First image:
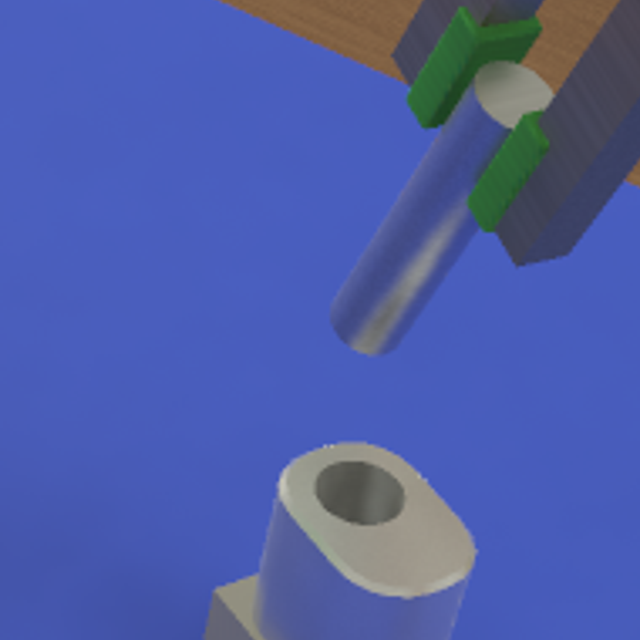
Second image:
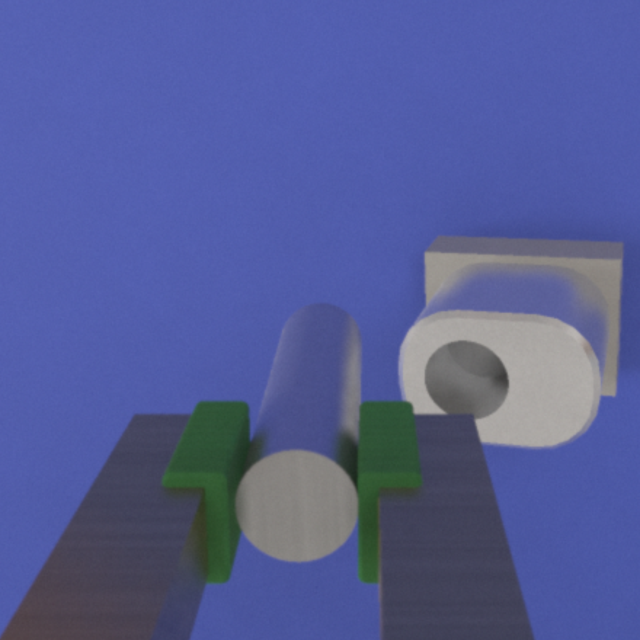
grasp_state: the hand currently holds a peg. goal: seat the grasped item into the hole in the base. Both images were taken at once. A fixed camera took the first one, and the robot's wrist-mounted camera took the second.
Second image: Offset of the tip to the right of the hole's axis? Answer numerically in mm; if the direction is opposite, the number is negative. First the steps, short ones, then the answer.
Tip at (321, 341), hole at (466, 380)
Gap along the axis ≈ 17.6 mm
Pushed straight in, it lands at (350, 309)
Its miss has a component of 117.4 px left
Scale that way ≈ 4.97 px/mm
Offset = 117.4 / 4.97 = 23.6 mm
So: -23.6
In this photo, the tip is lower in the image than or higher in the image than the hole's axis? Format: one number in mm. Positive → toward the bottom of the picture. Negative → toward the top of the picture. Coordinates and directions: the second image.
-12.3
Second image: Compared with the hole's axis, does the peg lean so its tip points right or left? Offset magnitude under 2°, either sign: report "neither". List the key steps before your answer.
Tip at (321, 341)
50 mm back along its center line: (303, 461)
If it were straight, that would be at (200, 475)
The difference has a component of 99.1 px right
At about 7.06 px/mm, that's 99.1 / 7.06 = 14.0 mm
Its rear end leans asin(14.0 / 50) = 16° that way, so its tip points left
So: left
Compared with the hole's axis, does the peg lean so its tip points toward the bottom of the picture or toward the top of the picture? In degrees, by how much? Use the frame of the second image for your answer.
down, 4°
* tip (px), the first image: (366, 322)
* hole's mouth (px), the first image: (360, 492)
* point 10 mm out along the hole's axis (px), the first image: (370, 452)
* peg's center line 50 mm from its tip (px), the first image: (482, 146)
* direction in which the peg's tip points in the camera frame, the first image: [-0.30, 0.46, 0.84]
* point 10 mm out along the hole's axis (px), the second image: (456, 402)
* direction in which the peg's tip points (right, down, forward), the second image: [0.00, -0.25, 0.97]
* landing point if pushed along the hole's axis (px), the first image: (348, 394)
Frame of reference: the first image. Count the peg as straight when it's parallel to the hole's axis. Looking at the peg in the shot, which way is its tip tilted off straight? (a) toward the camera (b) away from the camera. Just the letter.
b
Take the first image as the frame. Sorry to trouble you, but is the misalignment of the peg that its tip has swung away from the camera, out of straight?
Yes
